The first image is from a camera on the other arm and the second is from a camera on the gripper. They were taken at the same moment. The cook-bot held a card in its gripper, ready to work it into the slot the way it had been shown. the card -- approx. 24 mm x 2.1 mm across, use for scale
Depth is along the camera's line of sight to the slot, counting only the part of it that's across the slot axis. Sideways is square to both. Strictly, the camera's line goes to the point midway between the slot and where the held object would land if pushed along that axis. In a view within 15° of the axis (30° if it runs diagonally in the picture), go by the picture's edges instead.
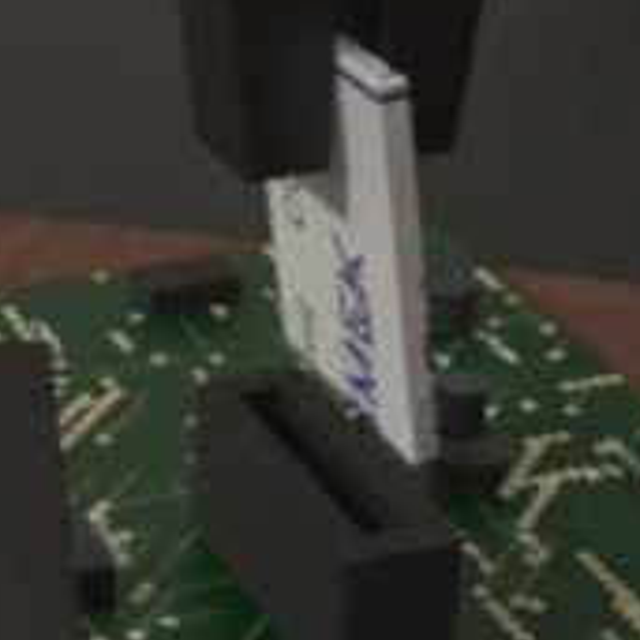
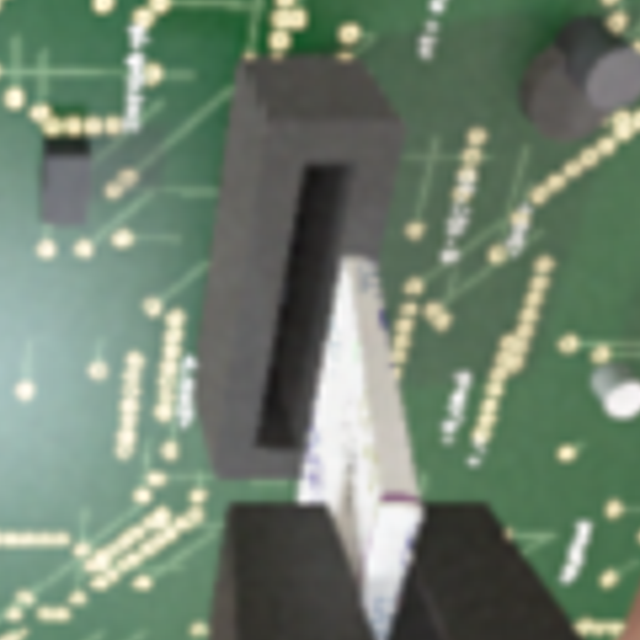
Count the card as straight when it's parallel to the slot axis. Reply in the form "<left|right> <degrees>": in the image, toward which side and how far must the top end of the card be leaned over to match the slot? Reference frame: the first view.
right 7.8
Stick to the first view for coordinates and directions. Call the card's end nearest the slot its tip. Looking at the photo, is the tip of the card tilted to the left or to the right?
To the right.
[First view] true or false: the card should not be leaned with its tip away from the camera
true
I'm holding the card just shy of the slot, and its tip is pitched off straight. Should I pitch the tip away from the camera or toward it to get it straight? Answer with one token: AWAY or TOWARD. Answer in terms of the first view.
TOWARD
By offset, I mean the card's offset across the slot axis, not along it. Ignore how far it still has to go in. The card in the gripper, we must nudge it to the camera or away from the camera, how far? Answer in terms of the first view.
Away from the camera, 2.4 mm.
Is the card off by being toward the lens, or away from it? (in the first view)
Toward the lens, 2.4 mm.
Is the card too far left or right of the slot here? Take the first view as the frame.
right
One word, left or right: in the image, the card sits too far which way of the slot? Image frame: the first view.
right
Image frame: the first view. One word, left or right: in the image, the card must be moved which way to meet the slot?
left
